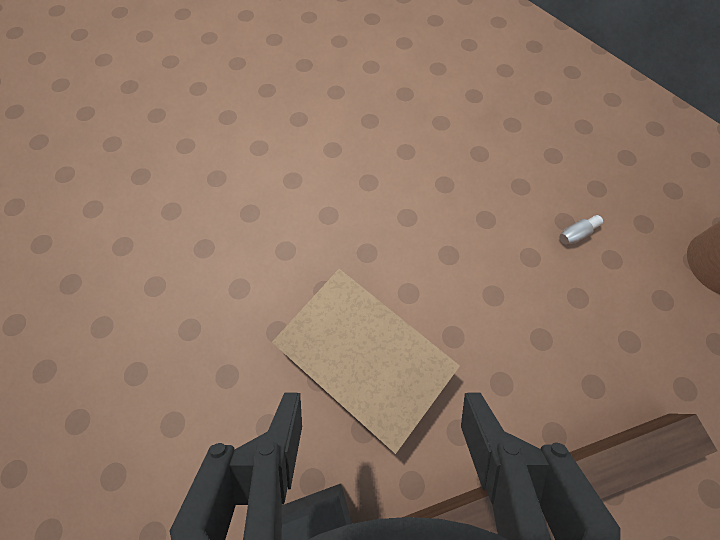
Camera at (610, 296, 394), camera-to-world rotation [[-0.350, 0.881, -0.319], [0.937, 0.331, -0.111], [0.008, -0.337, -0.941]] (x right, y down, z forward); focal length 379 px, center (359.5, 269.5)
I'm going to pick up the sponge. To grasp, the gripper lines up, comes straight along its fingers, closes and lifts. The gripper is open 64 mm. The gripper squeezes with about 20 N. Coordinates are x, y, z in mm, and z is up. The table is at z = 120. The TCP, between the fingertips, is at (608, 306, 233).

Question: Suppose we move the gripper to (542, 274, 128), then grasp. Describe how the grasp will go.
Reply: A finger hits the sponge on the way in.
